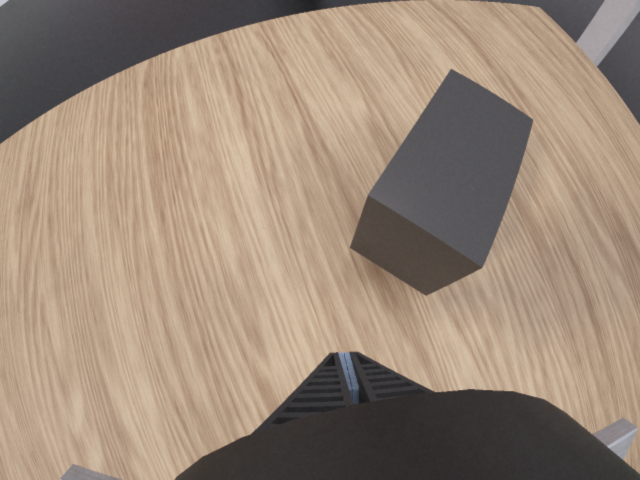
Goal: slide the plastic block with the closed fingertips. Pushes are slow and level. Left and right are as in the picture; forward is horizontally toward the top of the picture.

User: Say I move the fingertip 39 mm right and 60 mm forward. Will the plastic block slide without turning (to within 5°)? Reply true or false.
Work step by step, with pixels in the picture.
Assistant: The push goes from [343, 365] to [433, 212].
In the picture, it goes mostly up.
The center of mass is at [443, 183]. Projected to the push's height, it's at [464, 155].
The push's line passes through the center of mass.
Pushing up, through the center of mass, slides it with almost no turn.
Answer: true

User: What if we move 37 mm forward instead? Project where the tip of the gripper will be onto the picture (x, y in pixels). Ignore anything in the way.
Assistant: [342, 266]

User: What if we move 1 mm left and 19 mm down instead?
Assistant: [337, 362]

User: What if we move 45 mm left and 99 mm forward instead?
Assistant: [241, 134]

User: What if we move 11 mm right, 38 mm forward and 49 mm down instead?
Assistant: [355, 287]

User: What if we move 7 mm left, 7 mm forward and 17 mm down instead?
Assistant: [323, 346]

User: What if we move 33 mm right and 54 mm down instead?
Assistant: [396, 356]

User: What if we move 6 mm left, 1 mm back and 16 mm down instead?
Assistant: [325, 365]
